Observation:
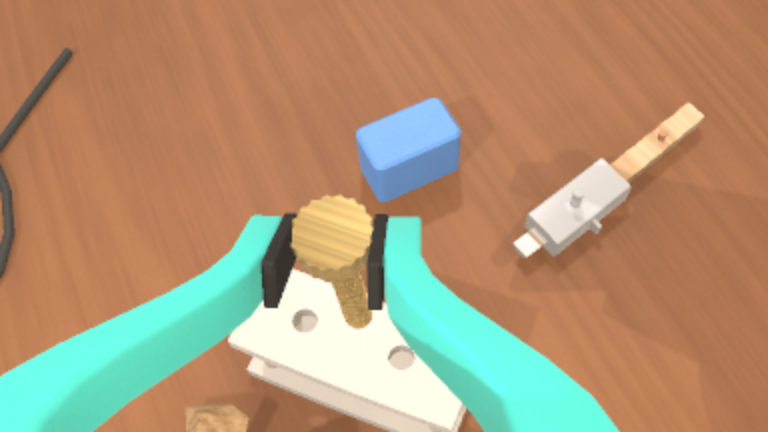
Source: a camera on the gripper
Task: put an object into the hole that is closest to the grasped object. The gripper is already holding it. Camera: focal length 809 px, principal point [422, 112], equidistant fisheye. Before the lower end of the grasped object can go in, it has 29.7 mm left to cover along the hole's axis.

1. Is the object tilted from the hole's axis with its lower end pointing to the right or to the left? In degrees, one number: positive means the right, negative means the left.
2
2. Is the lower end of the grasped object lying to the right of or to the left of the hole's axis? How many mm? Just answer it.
left, 8.0 mm
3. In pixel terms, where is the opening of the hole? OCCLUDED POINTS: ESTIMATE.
[401, 357]
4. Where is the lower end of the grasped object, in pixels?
[358, 316]
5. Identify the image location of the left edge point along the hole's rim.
[388, 359]
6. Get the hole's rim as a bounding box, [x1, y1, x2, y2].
[388, 345, 414, 369]
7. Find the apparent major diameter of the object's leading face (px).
27 px
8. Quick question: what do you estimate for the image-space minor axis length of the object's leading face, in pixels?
25 px
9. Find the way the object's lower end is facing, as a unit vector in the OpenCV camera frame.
[0.05, 0.58, 0.81]
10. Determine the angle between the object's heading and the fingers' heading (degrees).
48°
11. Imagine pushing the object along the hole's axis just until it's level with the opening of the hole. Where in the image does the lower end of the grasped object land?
[368, 359]
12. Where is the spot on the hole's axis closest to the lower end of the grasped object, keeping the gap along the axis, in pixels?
[397, 313]
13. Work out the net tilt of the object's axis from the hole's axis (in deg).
2°
